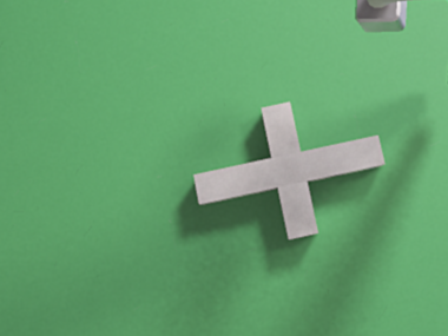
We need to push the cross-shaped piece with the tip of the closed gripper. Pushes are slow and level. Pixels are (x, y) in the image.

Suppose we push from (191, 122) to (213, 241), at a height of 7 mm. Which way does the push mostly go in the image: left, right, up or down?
down

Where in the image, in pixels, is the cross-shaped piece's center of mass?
(289, 170)

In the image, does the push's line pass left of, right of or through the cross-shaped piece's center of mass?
Left of it

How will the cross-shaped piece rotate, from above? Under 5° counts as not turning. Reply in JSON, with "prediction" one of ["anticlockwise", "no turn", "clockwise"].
{"prediction": "anticlockwise"}
